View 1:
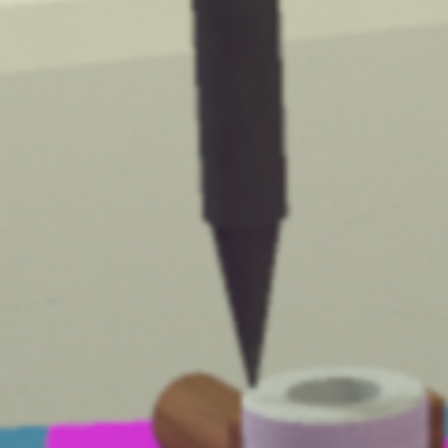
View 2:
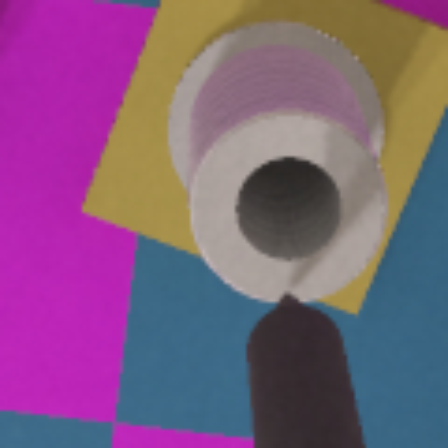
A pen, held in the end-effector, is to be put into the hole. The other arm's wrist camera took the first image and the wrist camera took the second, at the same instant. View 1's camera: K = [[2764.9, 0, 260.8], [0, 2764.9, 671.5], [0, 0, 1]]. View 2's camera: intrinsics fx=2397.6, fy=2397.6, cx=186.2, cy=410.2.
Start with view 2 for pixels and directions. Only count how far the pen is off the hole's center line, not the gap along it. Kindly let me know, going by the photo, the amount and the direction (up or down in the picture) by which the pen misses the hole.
Down, 7.3 mm

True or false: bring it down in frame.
False
